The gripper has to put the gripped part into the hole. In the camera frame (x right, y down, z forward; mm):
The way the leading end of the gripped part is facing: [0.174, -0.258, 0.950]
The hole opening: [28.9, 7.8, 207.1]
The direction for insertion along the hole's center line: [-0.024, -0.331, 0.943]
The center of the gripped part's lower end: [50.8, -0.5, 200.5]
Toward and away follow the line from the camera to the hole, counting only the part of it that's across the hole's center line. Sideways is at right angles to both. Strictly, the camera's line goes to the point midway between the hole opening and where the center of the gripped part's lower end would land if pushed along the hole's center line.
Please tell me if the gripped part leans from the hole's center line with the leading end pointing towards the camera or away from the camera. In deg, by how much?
Away, 9.6°

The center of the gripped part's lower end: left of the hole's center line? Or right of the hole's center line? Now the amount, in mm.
Right, 23.8 mm

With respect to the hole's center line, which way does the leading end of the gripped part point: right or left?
Right
